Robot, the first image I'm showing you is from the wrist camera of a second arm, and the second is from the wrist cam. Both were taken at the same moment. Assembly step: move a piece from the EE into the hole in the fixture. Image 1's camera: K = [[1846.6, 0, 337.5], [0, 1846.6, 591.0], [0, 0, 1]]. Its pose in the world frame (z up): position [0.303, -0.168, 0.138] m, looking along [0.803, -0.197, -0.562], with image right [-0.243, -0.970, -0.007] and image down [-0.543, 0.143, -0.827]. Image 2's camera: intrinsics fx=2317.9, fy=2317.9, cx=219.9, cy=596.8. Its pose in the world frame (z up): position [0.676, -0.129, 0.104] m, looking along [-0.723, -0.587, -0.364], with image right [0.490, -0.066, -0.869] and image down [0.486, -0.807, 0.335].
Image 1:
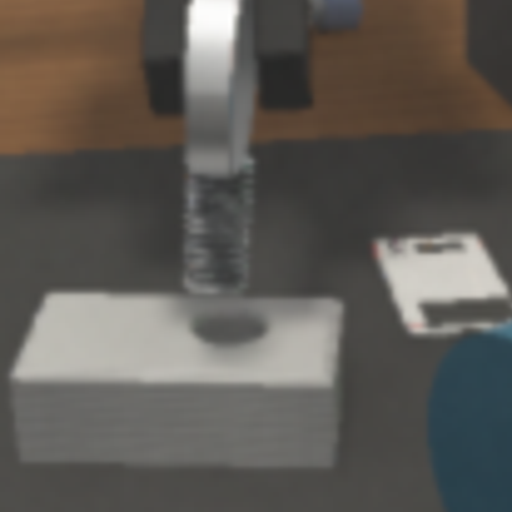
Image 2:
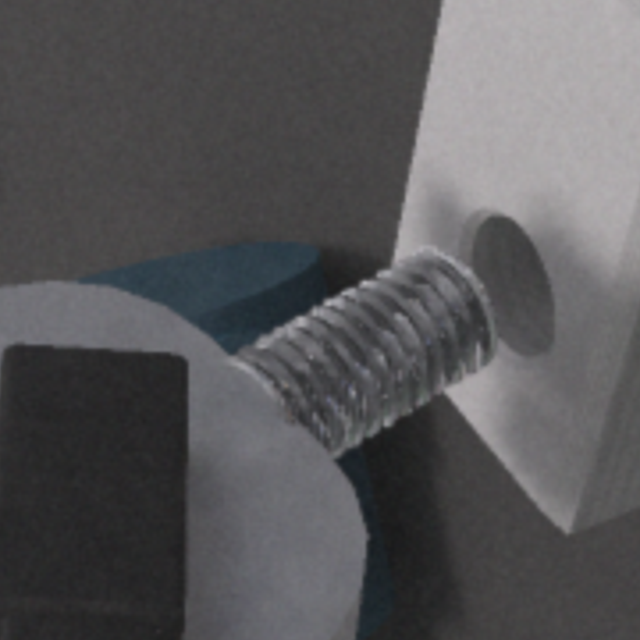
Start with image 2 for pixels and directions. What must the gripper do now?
Swing the piece's back end 9° toward the top of the picture and 3° further from the camera, pivoting on its leading end. Move the piece 2.7 mm further from the camera. Then push it straight in.
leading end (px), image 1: (215, 285)
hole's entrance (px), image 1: (230, 326)
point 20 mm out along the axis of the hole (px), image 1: (224, 199)
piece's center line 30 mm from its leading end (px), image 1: (223, 79)
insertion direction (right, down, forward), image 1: [0.01, 0.83, 0.56]
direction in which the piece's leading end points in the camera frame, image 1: [-0.07, 0.90, 0.43]
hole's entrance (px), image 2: (505, 289)
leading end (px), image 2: (455, 306)
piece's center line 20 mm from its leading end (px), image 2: (238, 432)
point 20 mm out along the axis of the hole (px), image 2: (273, 370)
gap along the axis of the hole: 5.9 mm
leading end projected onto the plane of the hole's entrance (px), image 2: (523, 283)
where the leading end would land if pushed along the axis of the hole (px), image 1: (217, 321)
